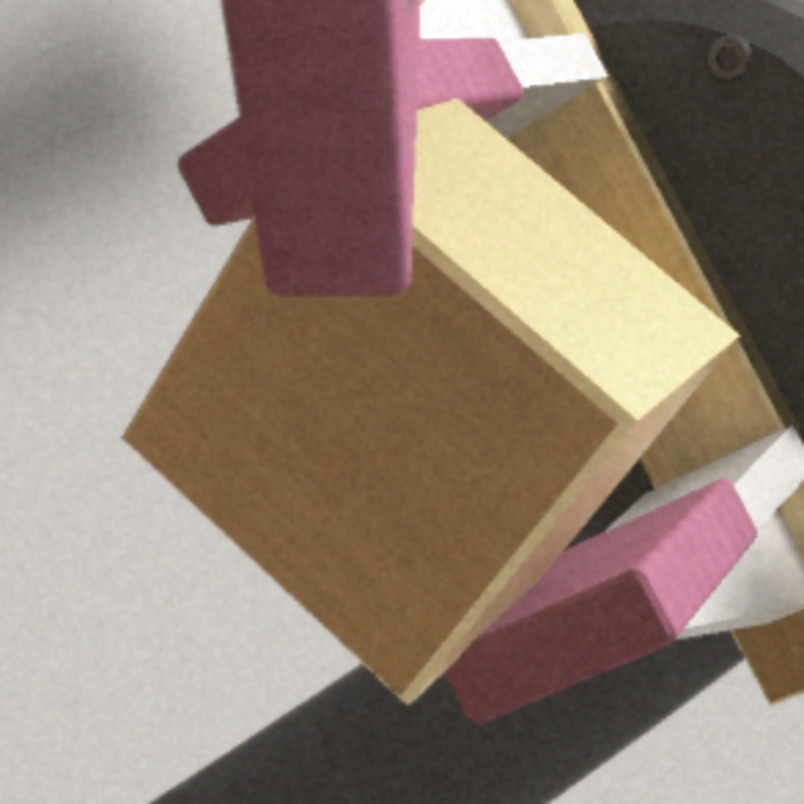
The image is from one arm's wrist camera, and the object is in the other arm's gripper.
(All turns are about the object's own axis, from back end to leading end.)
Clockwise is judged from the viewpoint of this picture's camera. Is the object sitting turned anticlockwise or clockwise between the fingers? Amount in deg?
Anticlockwise, 22.7 degrees
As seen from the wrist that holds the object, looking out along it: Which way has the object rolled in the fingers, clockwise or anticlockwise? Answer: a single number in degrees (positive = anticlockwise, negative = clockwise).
-22.7
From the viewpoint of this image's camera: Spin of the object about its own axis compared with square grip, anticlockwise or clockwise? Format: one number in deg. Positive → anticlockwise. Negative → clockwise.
22.7
